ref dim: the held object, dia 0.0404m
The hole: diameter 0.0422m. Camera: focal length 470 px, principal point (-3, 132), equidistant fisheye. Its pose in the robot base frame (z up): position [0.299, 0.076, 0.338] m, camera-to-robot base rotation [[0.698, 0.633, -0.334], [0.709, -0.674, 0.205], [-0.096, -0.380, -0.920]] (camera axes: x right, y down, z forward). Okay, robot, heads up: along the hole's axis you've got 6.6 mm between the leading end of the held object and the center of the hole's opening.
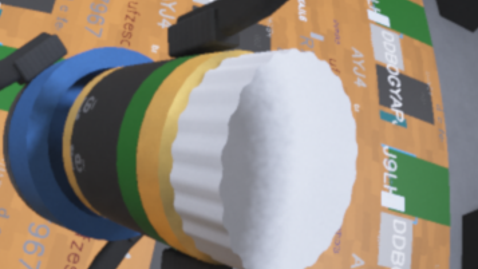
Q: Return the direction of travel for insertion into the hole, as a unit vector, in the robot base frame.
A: [-0.49, 0.00, -0.87]
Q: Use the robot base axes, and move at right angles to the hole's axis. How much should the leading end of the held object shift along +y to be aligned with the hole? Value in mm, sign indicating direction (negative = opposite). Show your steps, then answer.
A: Move toward the bottom of the picture ≈ 0.0 mm, along [0.64, -0.68, -0.36]
Move to the far side ≈ 0.5 mm, along [0.59, 0.73, -0.33]
y: 0.0 × -0.68 + 0.5 × 0.73 = 0.4 mm
So: 0.4
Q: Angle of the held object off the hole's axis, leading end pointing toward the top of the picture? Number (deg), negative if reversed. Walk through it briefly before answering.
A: Leading end at (129, 143)
50 mm back along its center line: (275, 163)
If it were straight, that would be at (274, 142)
The difference has a component of 20.8 px toward the bottom of the picture
At about 5.82 px/mm, that's 20.8 / 5.82 = 3.6 mm
Its tail end leans asin(3.6 / 50) = 4° that way, so its leading end points toward the top of the picture
So: 4
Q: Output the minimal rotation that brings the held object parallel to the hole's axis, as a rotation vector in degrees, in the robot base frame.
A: [-2, -3, 1]
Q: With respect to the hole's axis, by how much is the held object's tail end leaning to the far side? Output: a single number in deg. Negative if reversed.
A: 1
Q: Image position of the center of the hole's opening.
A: (119, 143)
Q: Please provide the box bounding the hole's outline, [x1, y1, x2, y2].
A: [47, 67, 179, 220]
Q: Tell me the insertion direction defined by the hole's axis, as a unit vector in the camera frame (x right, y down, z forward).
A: [-0.26, 0.02, 0.97]
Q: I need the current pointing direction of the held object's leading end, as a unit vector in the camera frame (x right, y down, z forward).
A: [-0.27, -0.05, 0.96]
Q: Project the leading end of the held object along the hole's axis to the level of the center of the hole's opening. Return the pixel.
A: (117, 143)
